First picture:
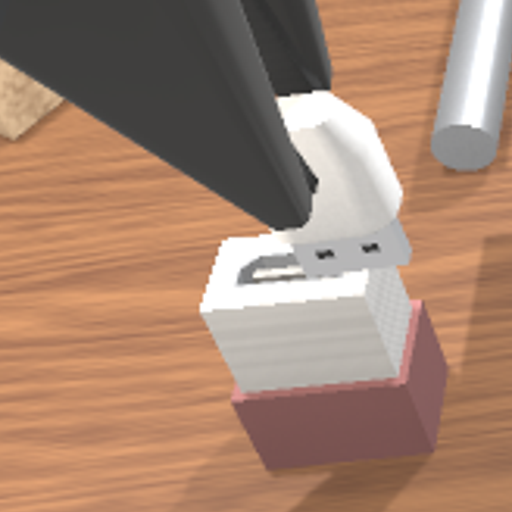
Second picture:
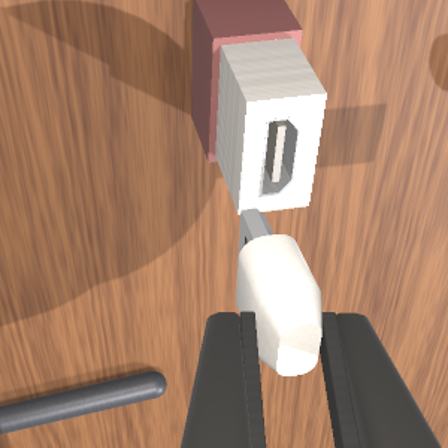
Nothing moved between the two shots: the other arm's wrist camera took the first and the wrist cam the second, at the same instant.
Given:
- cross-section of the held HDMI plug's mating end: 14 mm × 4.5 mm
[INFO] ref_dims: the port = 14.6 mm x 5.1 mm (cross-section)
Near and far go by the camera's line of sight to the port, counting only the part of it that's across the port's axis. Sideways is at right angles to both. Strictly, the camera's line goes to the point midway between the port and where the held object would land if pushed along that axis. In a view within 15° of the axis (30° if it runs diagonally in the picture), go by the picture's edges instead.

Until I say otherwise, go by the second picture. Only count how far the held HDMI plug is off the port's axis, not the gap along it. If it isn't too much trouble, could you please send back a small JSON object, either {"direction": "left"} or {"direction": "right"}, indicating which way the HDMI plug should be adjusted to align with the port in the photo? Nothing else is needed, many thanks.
{"direction": "right"}
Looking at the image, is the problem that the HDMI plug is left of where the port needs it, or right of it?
It's left of it.
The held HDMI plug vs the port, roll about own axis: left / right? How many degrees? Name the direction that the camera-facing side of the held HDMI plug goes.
0 degrees
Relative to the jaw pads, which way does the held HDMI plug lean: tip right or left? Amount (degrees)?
12 degrees left
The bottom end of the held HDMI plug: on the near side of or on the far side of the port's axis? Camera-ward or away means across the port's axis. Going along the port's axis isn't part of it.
far side
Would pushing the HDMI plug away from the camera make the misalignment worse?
Yes
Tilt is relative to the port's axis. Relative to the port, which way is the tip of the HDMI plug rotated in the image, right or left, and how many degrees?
Left, 2 degrees
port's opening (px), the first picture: (291, 266)
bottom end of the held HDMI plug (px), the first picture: (361, 260)
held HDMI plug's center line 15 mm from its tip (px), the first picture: (323, 182)
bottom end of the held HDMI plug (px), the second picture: (251, 240)
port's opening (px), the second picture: (279, 157)
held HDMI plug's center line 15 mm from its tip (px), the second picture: (275, 296)
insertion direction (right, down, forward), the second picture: [-0.18, -0.74, 0.65]
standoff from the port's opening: 5.9 mm
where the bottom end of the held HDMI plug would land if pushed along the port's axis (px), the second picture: (242, 219)
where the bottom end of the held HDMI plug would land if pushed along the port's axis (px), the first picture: (373, 288)
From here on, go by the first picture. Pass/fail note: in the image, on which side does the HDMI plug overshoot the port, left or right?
Right
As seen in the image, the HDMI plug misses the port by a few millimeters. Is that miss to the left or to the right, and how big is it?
To the right, 8.6 mm
